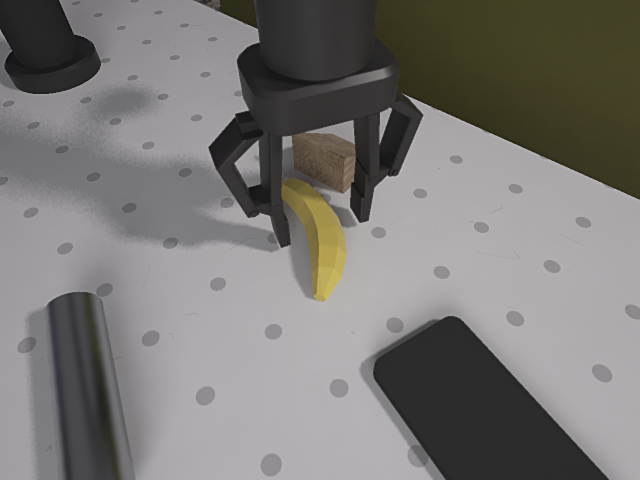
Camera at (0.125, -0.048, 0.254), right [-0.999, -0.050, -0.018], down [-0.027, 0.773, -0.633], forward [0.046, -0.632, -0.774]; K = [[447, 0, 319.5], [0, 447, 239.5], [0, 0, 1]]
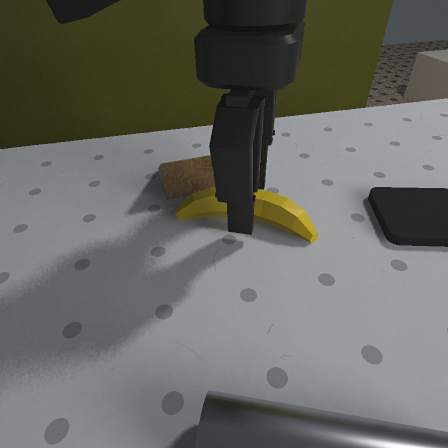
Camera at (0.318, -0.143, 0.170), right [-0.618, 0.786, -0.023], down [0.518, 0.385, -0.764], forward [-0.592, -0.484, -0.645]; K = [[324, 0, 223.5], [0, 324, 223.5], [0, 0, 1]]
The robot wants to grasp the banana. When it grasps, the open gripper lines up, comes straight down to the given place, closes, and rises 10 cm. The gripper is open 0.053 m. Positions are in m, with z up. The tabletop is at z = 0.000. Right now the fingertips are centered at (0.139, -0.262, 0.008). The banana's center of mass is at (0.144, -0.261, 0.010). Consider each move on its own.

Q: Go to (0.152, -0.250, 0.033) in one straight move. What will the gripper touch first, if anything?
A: Nothing

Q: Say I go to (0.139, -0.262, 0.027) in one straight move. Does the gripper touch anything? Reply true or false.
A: false

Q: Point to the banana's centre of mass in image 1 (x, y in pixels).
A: (315, 224)
